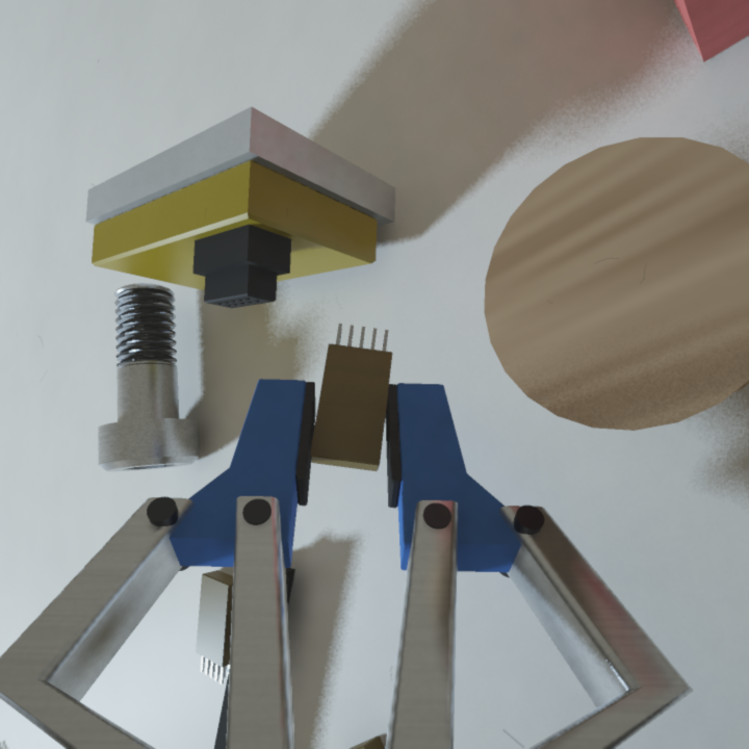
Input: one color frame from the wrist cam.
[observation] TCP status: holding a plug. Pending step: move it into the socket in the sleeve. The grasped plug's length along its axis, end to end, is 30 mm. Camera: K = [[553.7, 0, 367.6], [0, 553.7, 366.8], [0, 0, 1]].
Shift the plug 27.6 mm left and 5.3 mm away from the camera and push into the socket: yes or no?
No. Tilt the plug's back end 7.5° right and 17.5° away from the camera, pivoting on its tip. Twist it 41.0° counterclockwise, as seen from its back end. Then make that move, and push it straight in.

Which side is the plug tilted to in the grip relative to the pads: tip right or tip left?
Right
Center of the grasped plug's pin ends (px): [363, 329]
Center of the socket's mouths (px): [239, 302]
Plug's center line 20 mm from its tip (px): [351, 415]
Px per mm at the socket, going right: 4.6
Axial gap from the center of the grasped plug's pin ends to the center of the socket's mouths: 5.6 mm
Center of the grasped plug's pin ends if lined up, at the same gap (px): [238, 327]
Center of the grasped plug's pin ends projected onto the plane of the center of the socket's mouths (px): [364, 304]
